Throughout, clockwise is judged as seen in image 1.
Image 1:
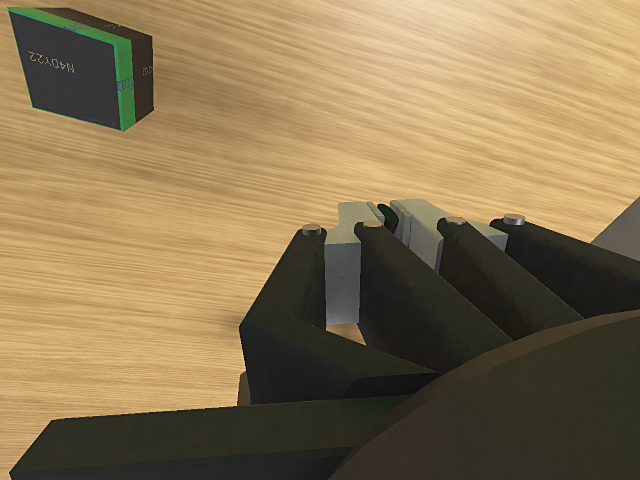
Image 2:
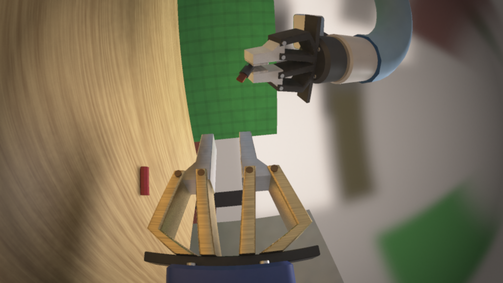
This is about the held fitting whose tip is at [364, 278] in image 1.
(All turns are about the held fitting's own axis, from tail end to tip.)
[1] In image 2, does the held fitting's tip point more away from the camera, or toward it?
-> toward

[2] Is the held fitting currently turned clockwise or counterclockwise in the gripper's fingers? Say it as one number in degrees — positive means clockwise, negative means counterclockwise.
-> -30.1

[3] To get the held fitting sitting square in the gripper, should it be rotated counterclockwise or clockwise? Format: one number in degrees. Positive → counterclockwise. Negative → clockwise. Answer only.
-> -30.1
